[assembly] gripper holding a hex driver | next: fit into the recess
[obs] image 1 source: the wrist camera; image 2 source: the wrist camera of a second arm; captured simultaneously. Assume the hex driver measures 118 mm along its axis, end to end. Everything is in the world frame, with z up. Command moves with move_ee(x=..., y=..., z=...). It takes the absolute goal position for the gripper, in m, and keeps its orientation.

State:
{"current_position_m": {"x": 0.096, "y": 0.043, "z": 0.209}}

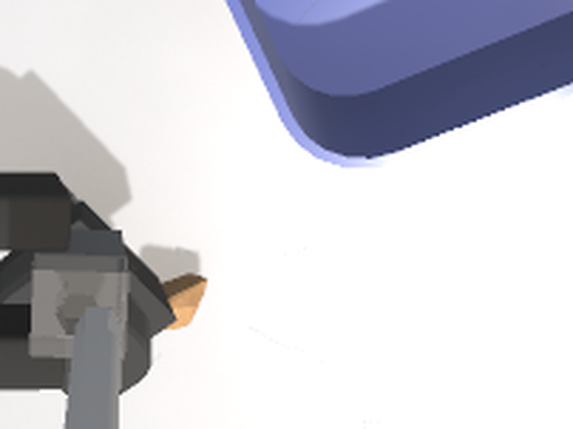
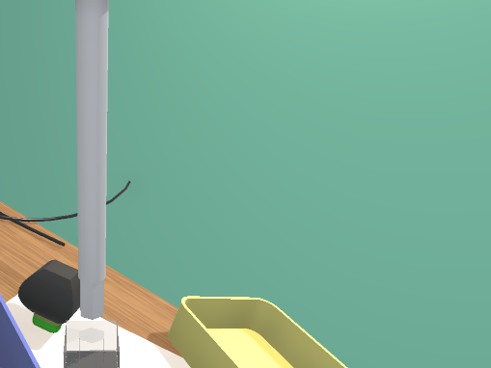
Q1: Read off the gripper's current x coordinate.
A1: 0.096 m
